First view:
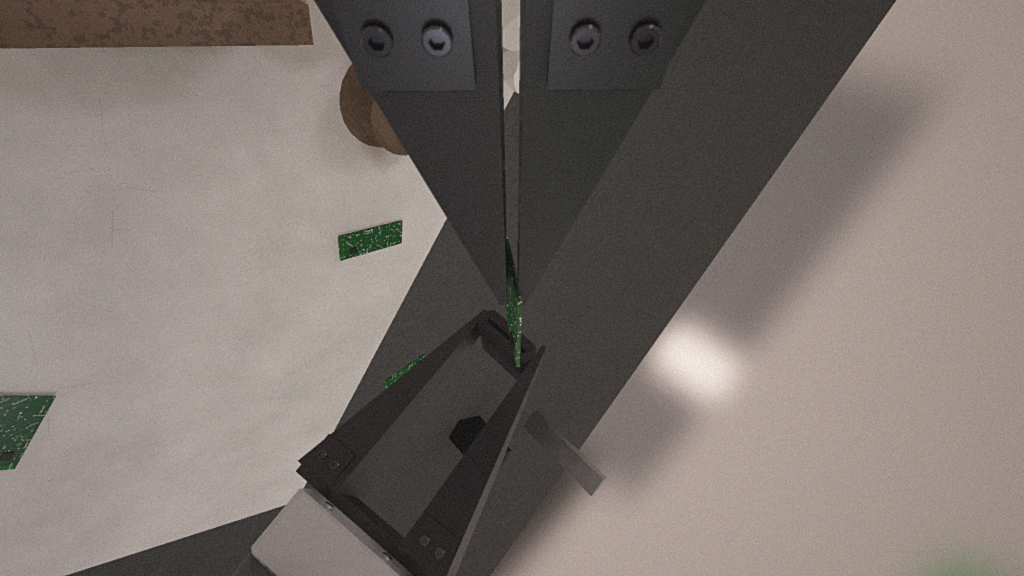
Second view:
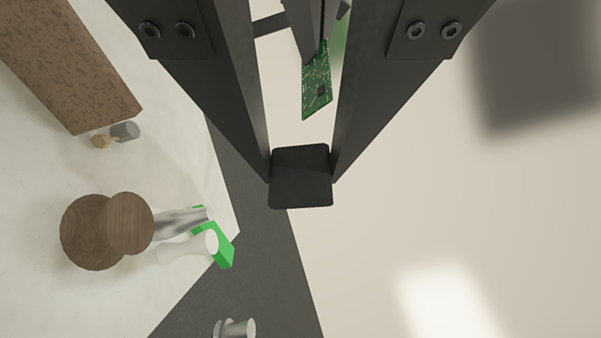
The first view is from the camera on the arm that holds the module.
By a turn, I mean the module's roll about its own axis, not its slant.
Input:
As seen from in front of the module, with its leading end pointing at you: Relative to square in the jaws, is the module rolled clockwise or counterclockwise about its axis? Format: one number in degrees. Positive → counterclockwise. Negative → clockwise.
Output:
-9.9

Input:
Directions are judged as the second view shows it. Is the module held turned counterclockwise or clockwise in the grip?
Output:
Clockwise

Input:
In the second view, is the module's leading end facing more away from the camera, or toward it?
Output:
Toward
